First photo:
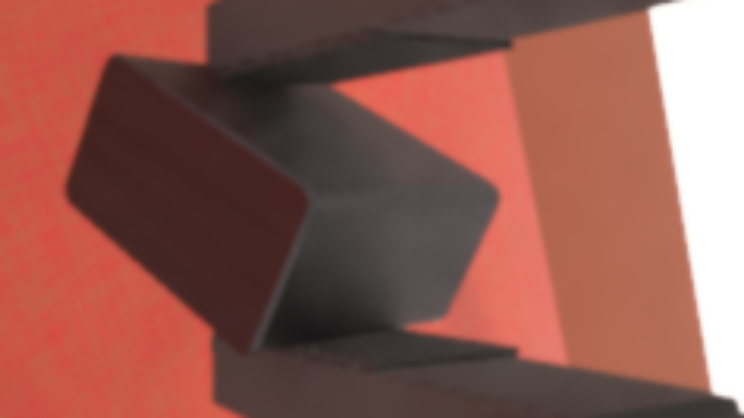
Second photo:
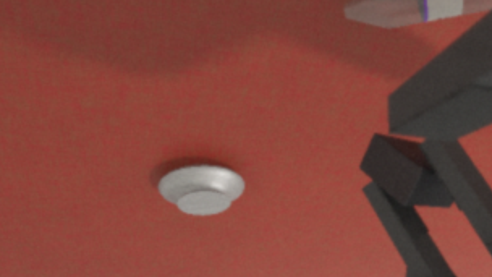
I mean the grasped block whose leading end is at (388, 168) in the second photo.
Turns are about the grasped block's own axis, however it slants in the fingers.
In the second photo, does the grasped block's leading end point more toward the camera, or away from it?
Toward

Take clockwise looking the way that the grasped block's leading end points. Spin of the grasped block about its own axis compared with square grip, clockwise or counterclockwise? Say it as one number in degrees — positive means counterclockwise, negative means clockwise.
-29

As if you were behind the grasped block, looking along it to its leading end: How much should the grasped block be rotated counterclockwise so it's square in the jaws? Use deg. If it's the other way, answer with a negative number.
29

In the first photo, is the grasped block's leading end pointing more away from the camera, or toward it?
Away
